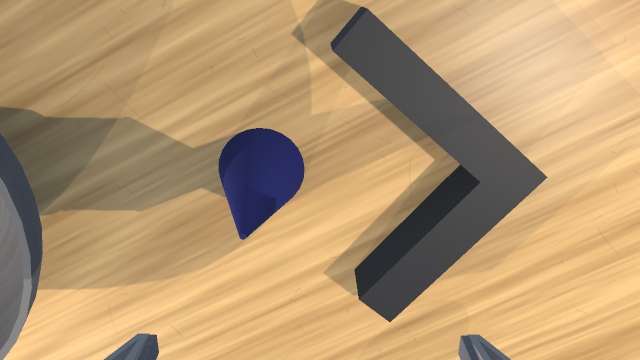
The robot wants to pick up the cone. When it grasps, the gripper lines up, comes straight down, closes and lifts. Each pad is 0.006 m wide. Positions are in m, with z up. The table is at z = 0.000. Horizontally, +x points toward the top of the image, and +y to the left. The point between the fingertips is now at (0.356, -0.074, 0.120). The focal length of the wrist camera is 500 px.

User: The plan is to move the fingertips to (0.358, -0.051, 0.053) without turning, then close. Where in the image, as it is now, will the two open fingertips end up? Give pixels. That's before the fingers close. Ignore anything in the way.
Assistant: (146, 218) and (349, 220)

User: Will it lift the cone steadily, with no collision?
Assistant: Yes

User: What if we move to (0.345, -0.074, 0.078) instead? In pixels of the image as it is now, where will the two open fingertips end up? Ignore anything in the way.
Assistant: (197, 286) and (422, 287)
